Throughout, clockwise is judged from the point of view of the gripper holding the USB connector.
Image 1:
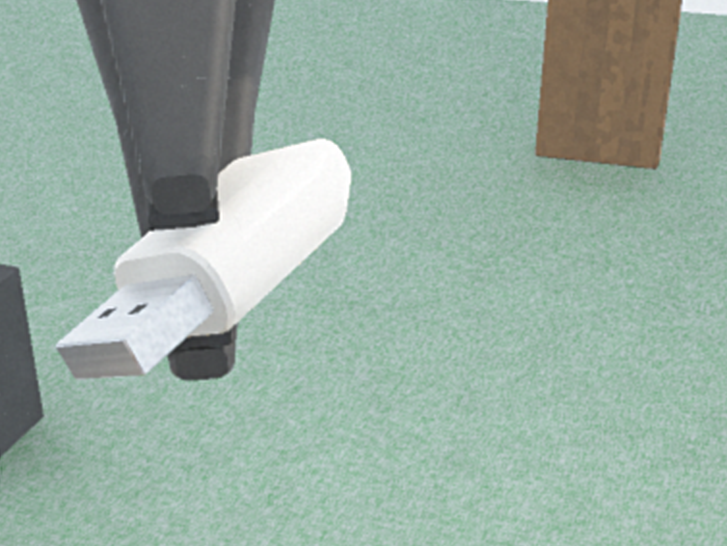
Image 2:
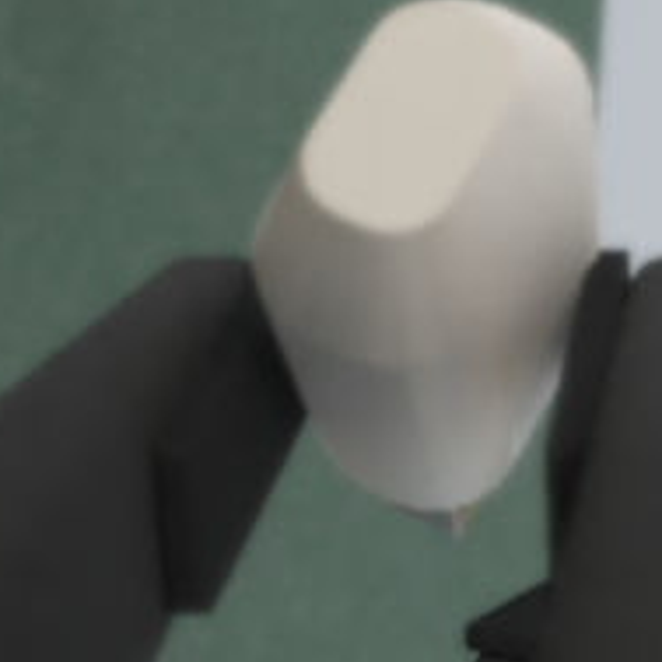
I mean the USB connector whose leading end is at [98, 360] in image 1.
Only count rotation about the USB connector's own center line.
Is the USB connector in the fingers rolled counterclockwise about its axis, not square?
no
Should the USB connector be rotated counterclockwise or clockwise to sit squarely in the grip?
counterclockwise
